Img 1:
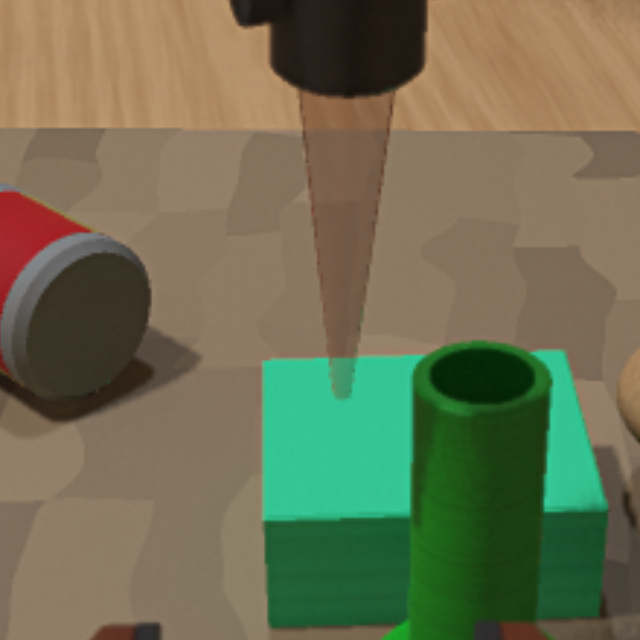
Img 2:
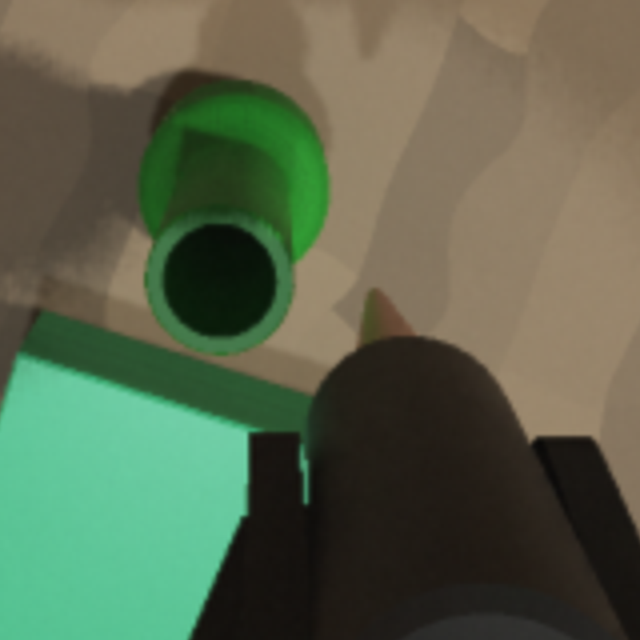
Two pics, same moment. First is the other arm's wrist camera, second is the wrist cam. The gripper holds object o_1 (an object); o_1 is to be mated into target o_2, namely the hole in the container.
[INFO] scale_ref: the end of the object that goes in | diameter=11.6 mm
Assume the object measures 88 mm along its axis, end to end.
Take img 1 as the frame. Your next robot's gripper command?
Move the object 17.8 mm right and 5.1 mm farther from the camera. Then guide it straight in.
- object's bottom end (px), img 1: (341, 394)
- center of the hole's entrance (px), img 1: (481, 375)
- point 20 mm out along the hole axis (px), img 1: (487, 237)
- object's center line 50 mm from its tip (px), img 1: (347, 20)
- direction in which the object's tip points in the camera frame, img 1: [0.00, 0.81, 0.59]
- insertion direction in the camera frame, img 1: [0.03, 0.82, 0.57]
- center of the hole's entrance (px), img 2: (219, 280)
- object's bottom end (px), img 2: (375, 297)
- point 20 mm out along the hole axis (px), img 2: (211, 334)
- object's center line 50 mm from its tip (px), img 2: (416, 465)
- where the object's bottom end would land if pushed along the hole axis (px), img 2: (375, 297)
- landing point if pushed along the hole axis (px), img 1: (341, 396)

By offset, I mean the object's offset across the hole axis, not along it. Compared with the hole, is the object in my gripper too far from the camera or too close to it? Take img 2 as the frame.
It's too far from the camera.

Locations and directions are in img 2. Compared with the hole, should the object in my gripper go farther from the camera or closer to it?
It should go closer to the camera.
